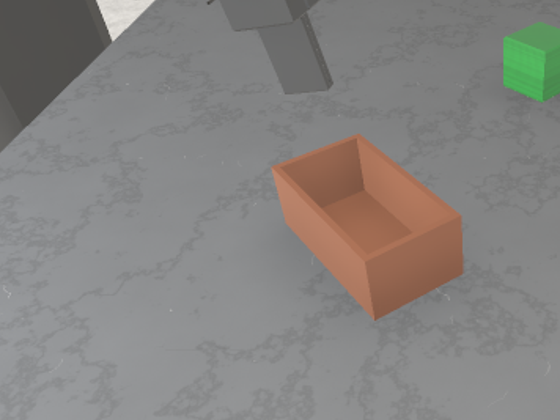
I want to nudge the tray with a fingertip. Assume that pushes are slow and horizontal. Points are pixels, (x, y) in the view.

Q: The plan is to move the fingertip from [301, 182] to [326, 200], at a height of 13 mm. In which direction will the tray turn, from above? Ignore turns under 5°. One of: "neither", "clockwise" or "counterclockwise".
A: neither
